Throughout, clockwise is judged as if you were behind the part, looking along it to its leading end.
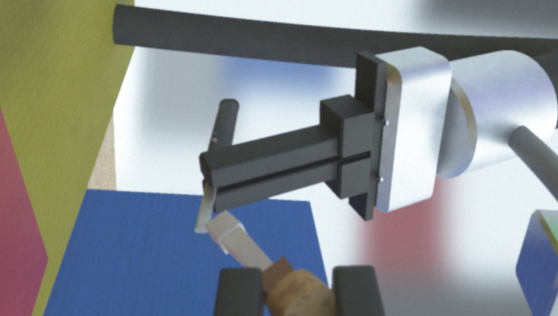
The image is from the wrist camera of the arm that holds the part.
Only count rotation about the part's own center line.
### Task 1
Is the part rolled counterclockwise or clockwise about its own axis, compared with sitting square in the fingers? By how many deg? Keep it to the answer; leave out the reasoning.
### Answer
counterclockwise, 26°
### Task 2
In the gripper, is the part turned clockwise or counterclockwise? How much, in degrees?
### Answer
counterclockwise, 26°
